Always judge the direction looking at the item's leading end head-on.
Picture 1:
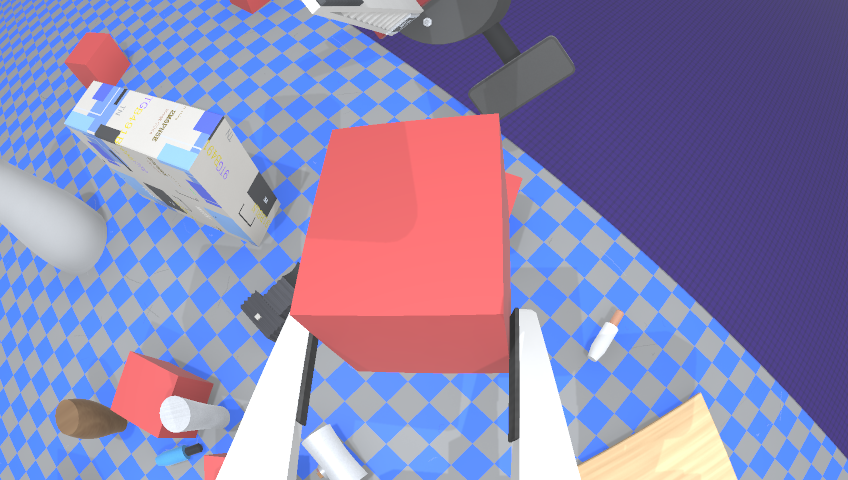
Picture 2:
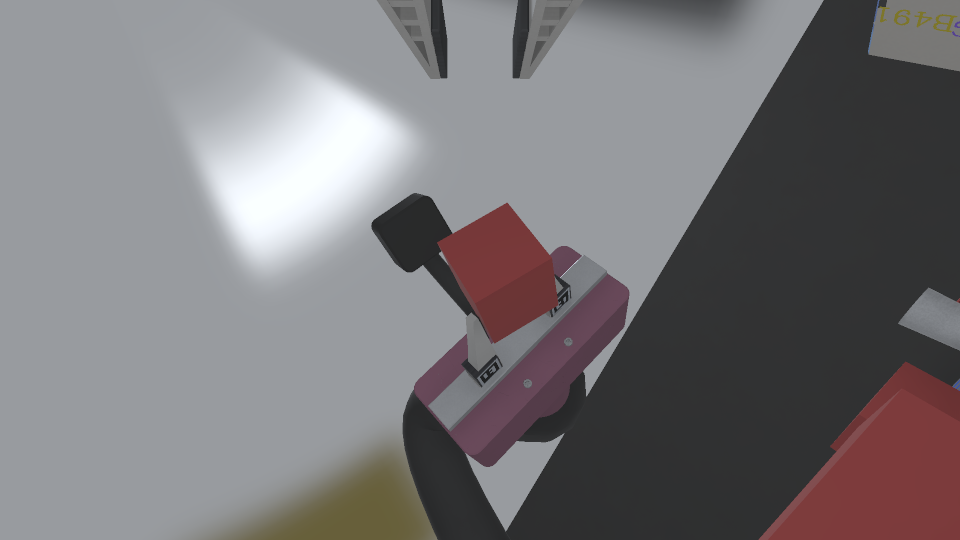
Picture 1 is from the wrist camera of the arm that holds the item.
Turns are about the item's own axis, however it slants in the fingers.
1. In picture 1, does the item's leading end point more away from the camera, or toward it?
away
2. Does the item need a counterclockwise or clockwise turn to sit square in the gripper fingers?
counterclockwise
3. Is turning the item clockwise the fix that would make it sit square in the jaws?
no
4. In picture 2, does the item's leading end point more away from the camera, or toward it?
toward
